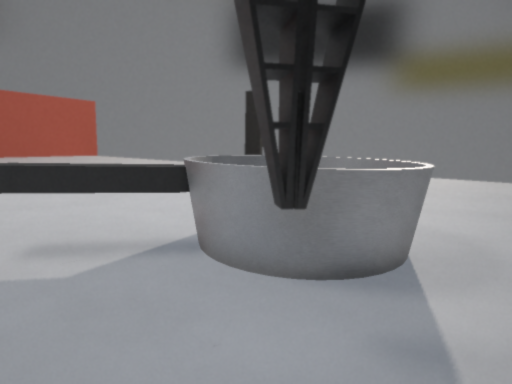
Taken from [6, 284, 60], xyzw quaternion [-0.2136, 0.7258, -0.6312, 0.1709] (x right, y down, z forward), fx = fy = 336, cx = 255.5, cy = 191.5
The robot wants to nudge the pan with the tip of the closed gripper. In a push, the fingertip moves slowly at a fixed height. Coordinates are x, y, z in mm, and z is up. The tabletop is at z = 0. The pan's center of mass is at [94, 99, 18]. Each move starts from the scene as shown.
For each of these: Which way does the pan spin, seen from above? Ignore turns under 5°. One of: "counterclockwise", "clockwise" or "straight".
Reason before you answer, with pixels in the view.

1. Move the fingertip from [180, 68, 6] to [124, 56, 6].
Center of mass: [290, 212]
Path: [213, 207] to [279, 213]
Looking along the push, its line passes 48 mm left of the center of mass.
Pushing on the left turns it clockwise.
Answer: clockwise

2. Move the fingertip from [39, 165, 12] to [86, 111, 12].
Center of mass: [290, 212]
Path: [346, 276] to [293, 227]
Looking along the push, its line passes 2 mm left of the center of mass.
That leaves almost no lever to turn it.
Answer: straight

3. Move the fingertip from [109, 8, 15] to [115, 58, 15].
Center of mass: [290, 212]
Path: [320, 196] to [289, 203]
Looking along the push, its line passes 26 mm right of the center of mass.
Pushing on the right turns it counterclockwise.
Answer: counterclockwise

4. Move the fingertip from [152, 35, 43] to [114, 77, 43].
Center of mass: [290, 212]
Path: [263, 162] to [280, 167]
The line of the push goes through the center of mass.
That leaves almost no lever to turn it.
Answer: straight

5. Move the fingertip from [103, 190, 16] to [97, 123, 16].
Center of mass: [290, 212]
Path: [172, 250] to [267, 222]
Looking along the push, its line passes 1 mm left of the center of mass.
That leaves almost no lever to turn it.
Answer: straight
